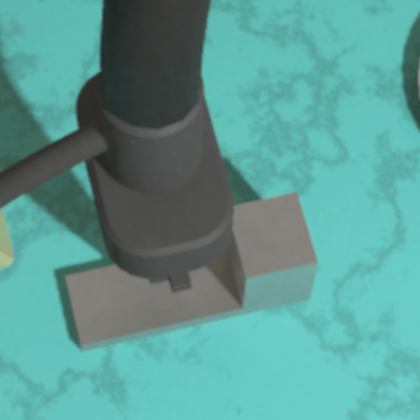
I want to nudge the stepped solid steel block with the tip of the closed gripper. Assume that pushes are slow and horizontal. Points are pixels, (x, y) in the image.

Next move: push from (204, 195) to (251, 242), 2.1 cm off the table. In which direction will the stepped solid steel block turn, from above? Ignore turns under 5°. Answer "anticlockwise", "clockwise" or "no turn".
clockwise
